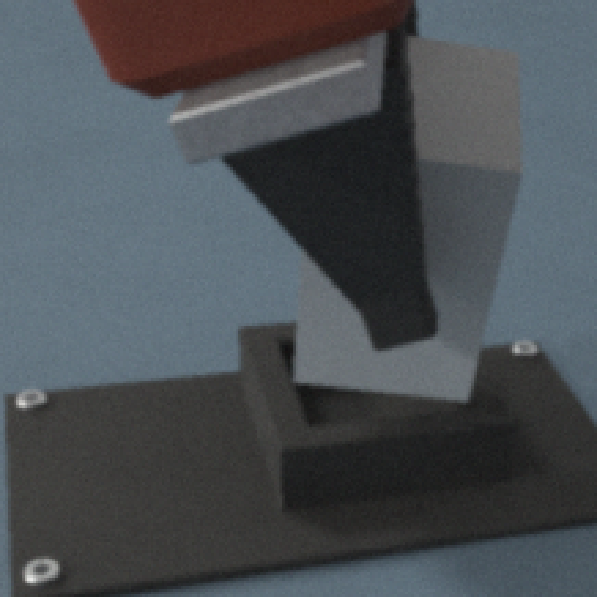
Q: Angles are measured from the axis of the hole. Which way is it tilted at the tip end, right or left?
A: left

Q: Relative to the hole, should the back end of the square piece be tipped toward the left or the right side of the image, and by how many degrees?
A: Toward the left side, 4 degrees

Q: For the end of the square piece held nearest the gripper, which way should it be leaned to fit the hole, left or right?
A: left

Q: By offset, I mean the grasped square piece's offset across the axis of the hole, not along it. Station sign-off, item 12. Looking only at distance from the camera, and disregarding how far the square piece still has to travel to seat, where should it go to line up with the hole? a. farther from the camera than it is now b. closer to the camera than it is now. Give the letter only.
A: a

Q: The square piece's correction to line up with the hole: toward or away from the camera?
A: Away

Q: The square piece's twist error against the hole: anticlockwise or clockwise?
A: The twist error is clockwise.

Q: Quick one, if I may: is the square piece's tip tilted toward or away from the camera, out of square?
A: Away

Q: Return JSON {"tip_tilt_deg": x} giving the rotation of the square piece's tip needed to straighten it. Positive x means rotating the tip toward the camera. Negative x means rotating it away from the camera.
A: {"tip_tilt_deg": 15}

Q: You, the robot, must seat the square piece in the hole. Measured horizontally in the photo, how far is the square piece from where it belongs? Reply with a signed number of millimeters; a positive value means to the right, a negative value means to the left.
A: +2.5 mm
